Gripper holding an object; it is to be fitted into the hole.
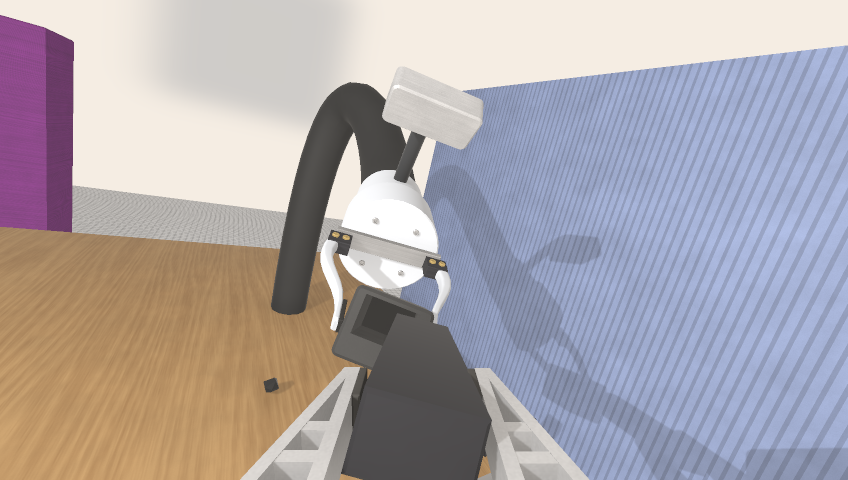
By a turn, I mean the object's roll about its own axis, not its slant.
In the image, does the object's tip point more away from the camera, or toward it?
Away
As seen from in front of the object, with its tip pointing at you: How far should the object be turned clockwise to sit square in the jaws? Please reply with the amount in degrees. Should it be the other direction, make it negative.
14
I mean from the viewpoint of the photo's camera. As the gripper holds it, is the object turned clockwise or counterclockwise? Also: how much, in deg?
Clockwise, 14°
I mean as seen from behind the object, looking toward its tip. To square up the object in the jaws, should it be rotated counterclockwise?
Yes
